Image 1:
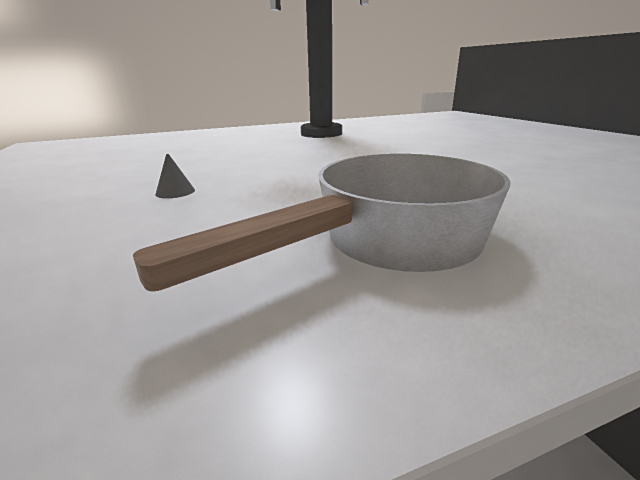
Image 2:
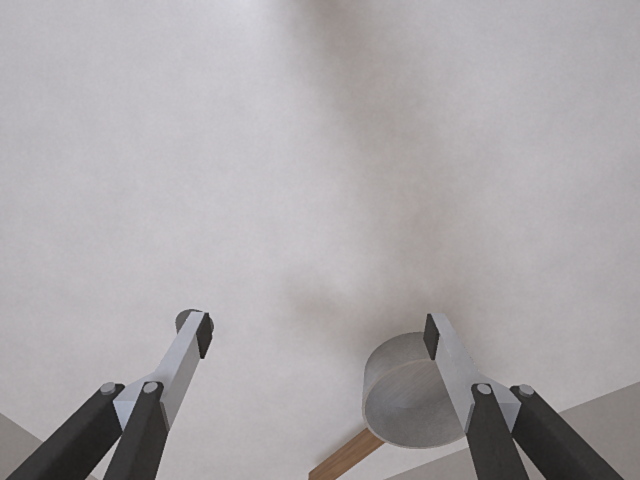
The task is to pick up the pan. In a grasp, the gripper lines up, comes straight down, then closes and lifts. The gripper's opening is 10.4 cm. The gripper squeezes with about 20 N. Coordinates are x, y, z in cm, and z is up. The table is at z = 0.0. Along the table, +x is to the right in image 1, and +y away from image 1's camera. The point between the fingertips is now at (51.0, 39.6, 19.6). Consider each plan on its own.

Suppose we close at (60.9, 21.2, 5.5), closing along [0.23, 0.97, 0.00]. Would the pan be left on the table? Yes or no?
Yes

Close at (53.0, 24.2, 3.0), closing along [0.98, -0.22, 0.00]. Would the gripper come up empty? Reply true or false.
true
